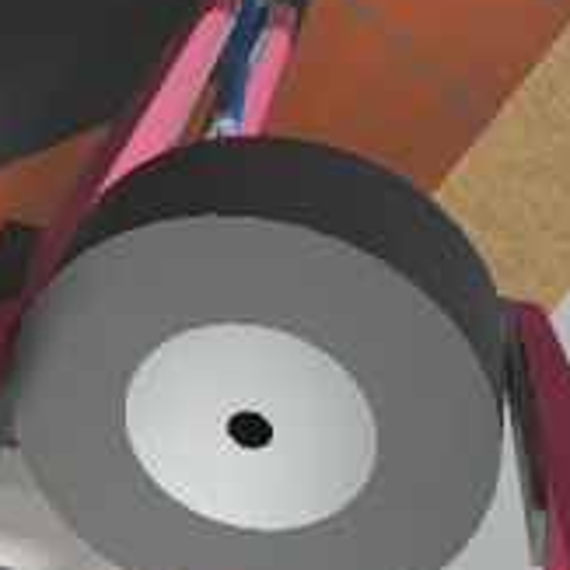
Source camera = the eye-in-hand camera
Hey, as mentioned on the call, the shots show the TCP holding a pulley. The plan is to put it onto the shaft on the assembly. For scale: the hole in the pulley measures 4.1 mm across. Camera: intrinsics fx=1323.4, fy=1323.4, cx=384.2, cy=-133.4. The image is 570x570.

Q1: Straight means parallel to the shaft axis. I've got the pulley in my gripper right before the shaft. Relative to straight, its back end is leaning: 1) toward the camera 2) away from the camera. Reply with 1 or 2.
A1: 1
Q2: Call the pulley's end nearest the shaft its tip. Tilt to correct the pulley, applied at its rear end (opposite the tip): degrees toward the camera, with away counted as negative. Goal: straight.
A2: -10.2°
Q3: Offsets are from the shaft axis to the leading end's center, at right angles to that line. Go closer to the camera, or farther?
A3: Farther.
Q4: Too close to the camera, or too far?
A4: Too close.
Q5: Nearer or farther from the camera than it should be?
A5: nearer
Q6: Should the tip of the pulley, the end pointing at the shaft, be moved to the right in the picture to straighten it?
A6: No
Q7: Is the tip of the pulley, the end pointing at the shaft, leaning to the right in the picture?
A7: Yes
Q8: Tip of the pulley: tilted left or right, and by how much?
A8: Right by 8.4°
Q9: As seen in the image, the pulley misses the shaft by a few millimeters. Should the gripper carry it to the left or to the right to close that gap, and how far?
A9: To the left, 7.9 mm
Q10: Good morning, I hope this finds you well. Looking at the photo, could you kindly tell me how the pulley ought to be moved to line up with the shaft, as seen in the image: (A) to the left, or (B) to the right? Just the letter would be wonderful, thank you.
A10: A
